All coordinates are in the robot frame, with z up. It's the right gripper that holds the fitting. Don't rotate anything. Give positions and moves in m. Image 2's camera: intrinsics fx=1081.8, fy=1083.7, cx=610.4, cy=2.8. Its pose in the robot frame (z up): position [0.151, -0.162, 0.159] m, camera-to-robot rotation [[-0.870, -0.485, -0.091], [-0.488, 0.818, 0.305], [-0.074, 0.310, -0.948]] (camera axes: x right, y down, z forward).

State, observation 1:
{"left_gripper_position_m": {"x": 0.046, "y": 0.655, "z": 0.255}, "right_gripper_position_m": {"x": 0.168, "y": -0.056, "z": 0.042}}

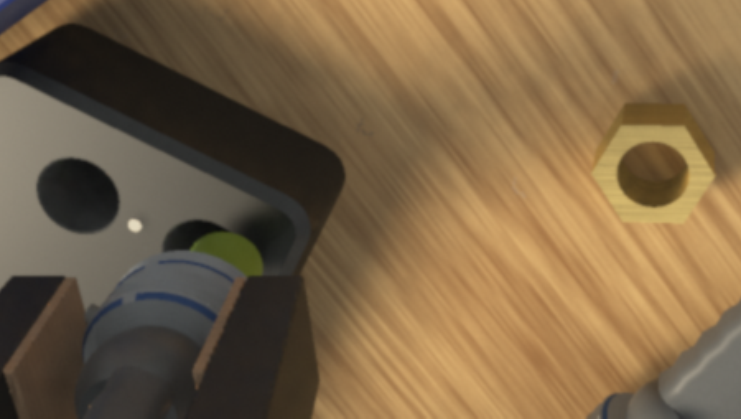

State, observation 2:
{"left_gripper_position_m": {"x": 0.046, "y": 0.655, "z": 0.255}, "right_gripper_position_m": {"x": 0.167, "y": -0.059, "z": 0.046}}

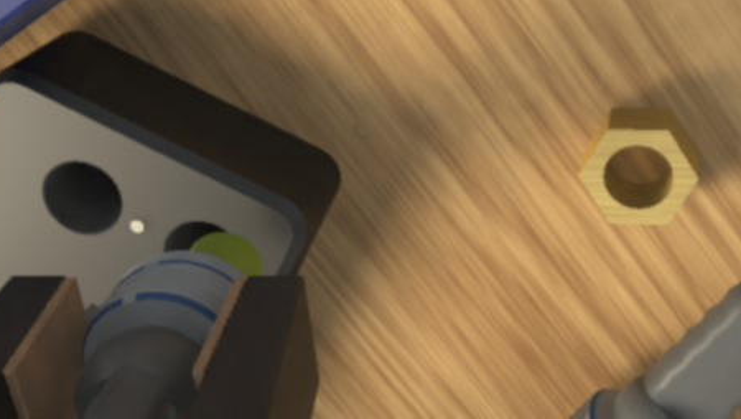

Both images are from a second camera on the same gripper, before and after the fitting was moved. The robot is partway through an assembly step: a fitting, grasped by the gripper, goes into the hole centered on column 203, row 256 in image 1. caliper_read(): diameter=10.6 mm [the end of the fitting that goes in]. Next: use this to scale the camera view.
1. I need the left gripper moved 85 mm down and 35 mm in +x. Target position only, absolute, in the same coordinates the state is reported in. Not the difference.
{"x": 0.081, "y": 0.655, "z": 0.170}
